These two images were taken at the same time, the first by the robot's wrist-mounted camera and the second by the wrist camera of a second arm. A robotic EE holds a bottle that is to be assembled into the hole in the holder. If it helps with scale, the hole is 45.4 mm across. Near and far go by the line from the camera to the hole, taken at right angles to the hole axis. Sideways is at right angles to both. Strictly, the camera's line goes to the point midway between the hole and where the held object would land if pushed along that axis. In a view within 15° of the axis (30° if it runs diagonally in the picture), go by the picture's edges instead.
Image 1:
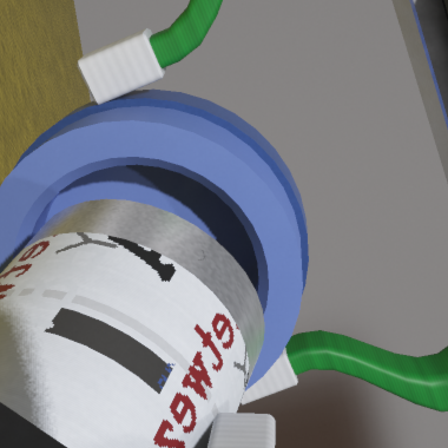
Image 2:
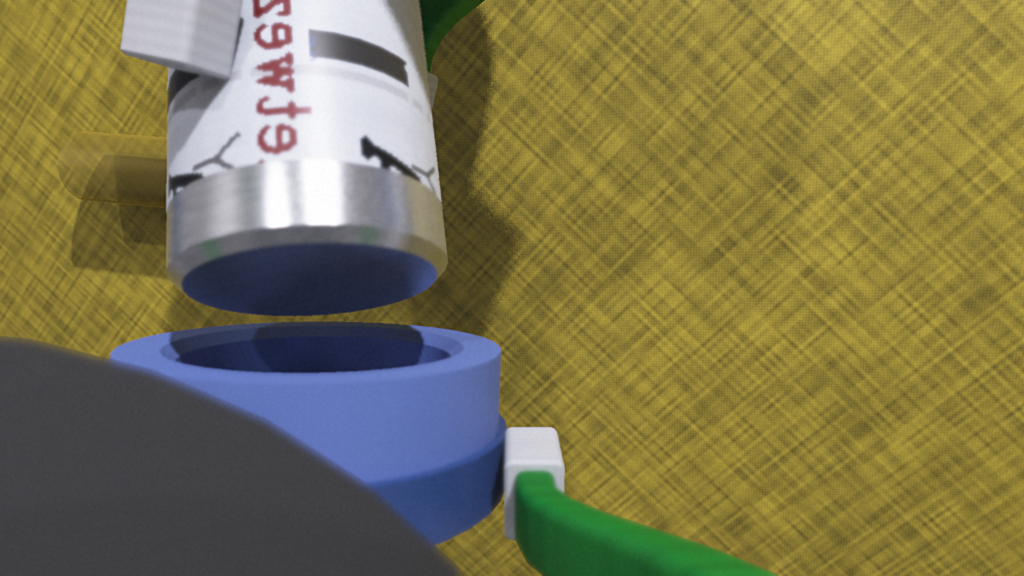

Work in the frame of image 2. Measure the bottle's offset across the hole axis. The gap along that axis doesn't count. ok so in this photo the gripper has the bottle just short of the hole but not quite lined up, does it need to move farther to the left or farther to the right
farther to the right
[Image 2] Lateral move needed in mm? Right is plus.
0.9 mm
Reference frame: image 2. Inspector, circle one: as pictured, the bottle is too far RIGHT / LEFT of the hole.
Left
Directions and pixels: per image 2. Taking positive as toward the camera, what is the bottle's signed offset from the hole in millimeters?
+3.6 mm
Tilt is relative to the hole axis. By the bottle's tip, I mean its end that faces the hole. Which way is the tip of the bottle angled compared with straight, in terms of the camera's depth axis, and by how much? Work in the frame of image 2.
Toward the camera, 21°
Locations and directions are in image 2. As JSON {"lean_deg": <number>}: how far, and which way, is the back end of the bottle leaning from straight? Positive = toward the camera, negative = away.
{"lean_deg": -21}
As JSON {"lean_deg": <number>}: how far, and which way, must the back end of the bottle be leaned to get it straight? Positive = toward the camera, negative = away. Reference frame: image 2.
{"lean_deg": 21}
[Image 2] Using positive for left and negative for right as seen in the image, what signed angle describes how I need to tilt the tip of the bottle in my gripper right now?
4°
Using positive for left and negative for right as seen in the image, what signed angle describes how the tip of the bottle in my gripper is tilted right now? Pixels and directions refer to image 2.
-4°
